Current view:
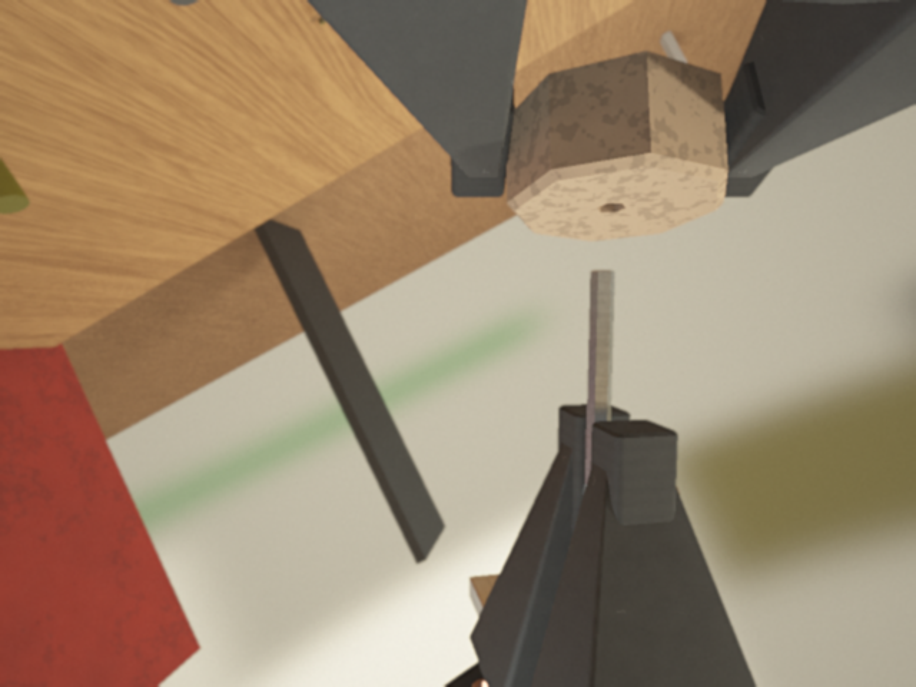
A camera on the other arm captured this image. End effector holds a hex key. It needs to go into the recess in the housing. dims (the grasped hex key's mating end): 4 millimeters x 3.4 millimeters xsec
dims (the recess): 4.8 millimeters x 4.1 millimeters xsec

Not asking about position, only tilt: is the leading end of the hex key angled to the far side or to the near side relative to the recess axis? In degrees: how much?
12 degrees to the near side
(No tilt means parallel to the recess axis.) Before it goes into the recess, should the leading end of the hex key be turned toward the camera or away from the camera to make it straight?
away
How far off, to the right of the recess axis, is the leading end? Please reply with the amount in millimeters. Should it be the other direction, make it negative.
-2
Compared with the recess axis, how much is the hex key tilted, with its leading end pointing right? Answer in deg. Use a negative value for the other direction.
3
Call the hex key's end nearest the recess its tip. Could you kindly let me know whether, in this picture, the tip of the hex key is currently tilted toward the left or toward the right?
The tip is tilted toward the right.
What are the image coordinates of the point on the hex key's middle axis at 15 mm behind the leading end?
(600, 362)
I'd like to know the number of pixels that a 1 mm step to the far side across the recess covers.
2.2
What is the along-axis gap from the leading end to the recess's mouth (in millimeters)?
10
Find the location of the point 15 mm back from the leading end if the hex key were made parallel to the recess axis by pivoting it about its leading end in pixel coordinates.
(605, 362)
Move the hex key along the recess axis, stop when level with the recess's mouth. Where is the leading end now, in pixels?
(600, 210)
